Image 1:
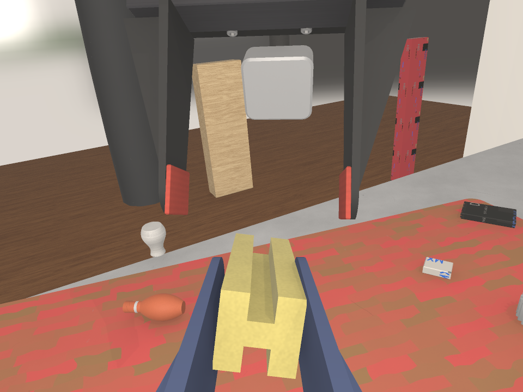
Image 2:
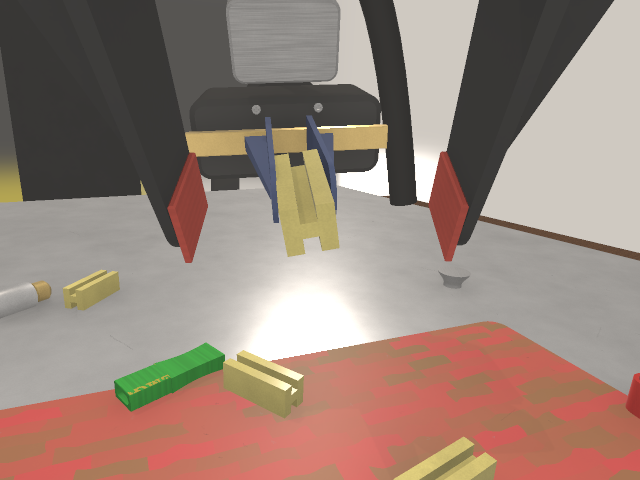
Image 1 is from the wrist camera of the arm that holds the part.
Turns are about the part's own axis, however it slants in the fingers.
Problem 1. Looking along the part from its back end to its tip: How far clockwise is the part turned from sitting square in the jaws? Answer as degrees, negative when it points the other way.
7
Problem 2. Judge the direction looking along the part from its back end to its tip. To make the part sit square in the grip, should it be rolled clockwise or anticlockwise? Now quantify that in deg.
anticlockwise, 7 degrees
